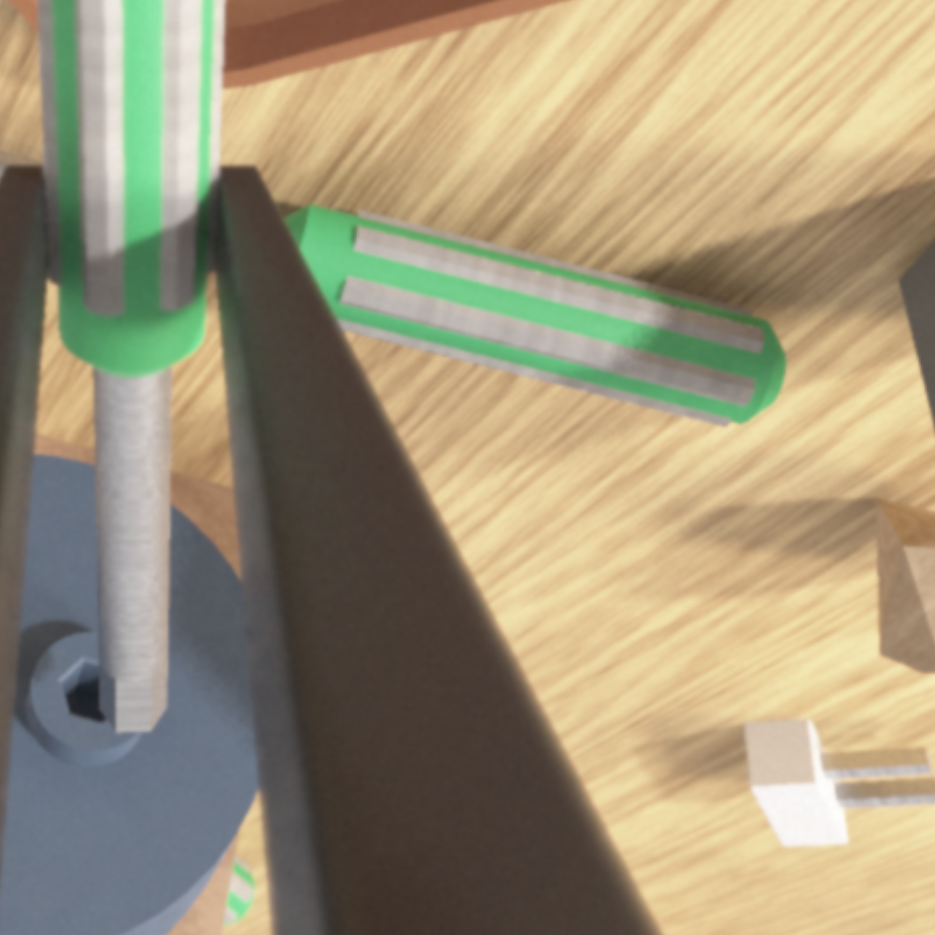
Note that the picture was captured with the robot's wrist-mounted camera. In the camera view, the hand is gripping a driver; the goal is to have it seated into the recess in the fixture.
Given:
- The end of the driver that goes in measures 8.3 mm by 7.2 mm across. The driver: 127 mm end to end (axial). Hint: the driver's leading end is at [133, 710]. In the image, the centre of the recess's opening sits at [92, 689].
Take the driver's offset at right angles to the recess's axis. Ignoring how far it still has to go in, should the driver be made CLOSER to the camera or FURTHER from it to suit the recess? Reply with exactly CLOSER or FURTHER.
FURTHER
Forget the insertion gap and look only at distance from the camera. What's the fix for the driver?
Move it away from the camera.
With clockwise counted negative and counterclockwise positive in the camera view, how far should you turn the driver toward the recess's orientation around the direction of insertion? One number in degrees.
-12°
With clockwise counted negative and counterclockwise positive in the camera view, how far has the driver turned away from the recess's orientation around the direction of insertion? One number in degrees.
+12°
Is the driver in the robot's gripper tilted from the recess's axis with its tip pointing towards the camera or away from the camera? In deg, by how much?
12° towards
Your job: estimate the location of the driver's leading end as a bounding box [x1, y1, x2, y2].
[106, 690, 160, 731]
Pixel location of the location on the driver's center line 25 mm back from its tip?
[133, 563]
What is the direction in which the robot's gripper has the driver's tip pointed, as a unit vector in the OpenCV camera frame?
[-0.04, 0.86, 0.51]
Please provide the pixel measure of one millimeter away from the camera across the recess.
7.0
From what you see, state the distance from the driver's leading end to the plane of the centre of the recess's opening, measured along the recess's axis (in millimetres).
15.0
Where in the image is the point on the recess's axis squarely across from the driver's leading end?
[109, 638]
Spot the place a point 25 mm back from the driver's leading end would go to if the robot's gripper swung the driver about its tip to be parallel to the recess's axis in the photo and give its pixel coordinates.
[170, 614]
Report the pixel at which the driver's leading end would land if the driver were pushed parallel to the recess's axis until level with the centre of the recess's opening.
[114, 759]
